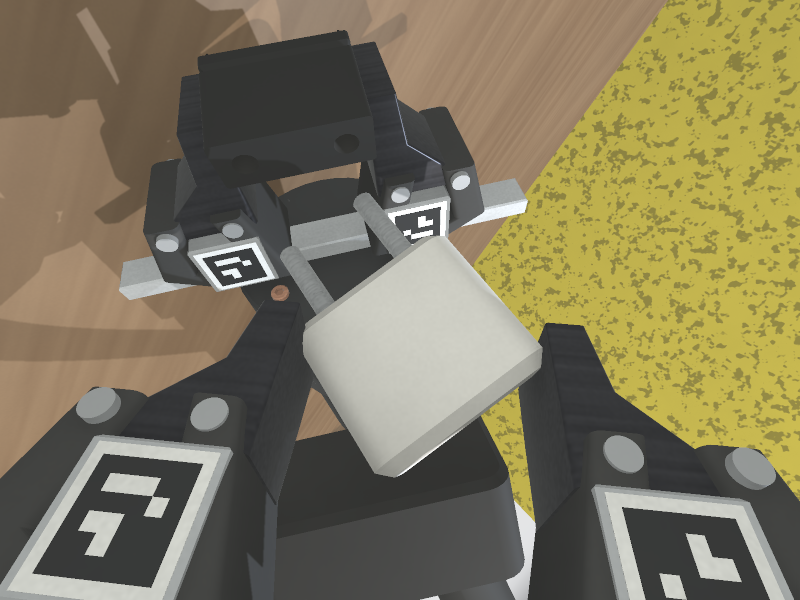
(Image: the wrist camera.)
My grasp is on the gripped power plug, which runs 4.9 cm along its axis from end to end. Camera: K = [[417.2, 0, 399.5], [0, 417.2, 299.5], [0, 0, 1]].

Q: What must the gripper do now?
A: Swing the gripped power plug's back end 20° left and 4° to the far side, pivoting on its tip. Roll it 11° clockwise, as seen from its back end. Move the gripped power plug 2.7 mm left and 14.6 mm to the near side. Then slide it straight in.

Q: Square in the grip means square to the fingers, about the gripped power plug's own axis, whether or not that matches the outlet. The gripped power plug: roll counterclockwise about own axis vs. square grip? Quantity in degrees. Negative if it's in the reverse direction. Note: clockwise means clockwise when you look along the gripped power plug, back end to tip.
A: 13

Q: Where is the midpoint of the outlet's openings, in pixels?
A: (296, 154)

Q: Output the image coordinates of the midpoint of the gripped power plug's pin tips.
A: (324, 225)

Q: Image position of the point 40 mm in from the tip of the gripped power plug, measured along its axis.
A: (436, 378)

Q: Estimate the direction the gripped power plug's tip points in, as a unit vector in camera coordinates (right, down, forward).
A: [-0.56, -0.74, 0.37]

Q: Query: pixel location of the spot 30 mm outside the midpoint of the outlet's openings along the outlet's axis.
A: (323, 297)

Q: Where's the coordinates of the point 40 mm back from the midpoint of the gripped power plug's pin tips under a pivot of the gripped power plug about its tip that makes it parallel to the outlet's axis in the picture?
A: (362, 412)

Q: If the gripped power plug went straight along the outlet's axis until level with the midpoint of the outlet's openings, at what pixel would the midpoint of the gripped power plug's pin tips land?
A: (319, 201)
